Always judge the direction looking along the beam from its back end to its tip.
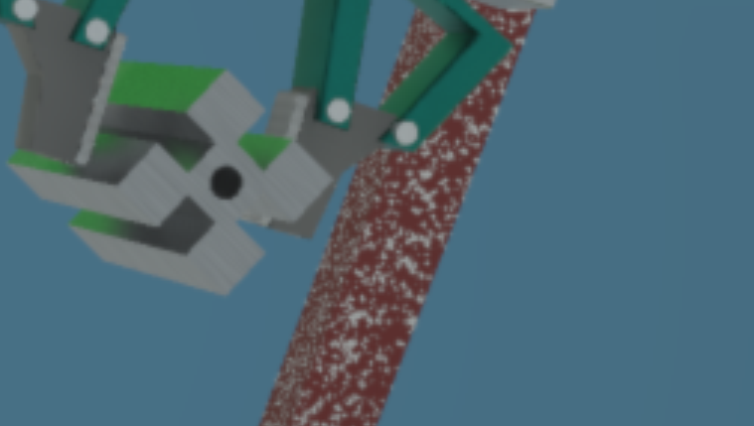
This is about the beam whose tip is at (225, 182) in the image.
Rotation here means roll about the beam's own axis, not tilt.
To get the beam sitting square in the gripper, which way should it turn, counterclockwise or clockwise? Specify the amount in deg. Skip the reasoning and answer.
clockwise, 27°
